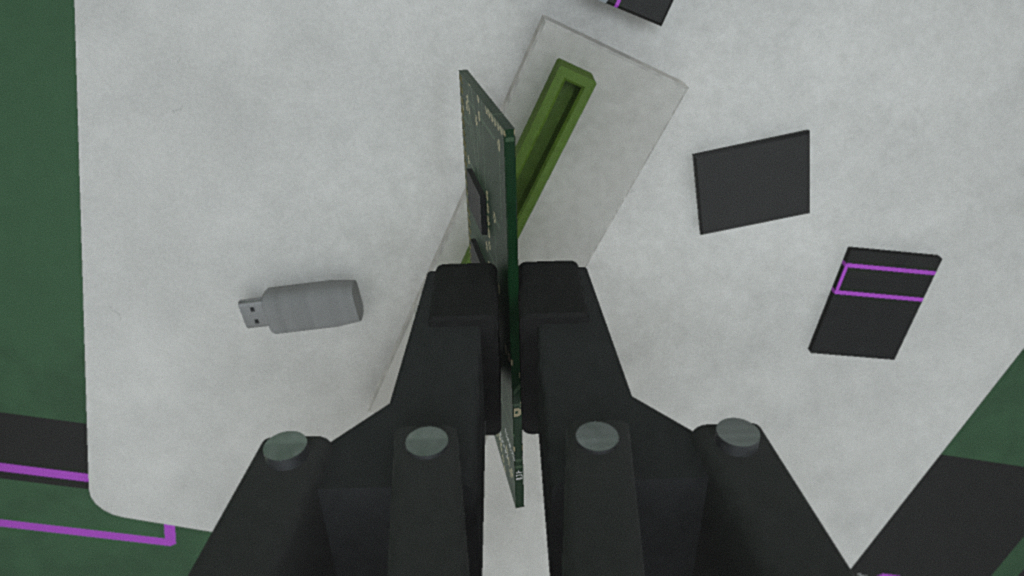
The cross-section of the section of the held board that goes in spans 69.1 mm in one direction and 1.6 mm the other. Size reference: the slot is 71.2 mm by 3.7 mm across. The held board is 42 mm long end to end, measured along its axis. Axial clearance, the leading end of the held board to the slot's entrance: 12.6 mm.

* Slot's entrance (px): [502, 229]
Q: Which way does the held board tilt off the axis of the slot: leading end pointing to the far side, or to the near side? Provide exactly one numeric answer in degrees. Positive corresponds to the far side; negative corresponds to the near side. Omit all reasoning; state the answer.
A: 3
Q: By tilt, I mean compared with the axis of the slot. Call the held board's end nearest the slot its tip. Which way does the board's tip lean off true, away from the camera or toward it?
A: Away
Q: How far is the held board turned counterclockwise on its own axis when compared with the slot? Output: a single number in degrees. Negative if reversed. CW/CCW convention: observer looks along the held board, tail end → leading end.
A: 26
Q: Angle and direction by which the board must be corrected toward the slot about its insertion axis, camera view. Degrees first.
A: 26° clockwise
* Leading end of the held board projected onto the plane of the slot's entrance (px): [474, 215]
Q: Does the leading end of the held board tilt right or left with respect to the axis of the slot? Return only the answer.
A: Left
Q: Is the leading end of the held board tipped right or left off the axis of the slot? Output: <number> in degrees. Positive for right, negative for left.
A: -11
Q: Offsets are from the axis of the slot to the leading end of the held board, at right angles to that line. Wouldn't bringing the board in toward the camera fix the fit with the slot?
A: No
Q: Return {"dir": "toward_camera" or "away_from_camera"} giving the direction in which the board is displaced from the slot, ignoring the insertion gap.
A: {"dir": "toward_camera"}
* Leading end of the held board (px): [472, 240]
